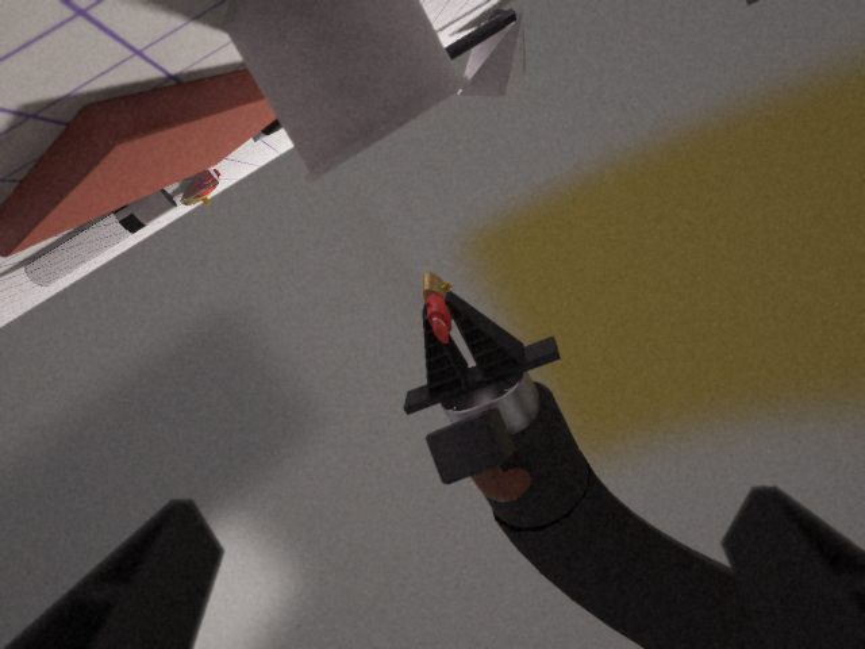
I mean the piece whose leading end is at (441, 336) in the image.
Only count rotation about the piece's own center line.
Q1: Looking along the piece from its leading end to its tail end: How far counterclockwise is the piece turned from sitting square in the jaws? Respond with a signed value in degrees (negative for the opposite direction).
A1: 12
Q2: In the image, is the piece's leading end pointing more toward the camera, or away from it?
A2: toward
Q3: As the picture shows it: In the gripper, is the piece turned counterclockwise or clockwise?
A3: counterclockwise
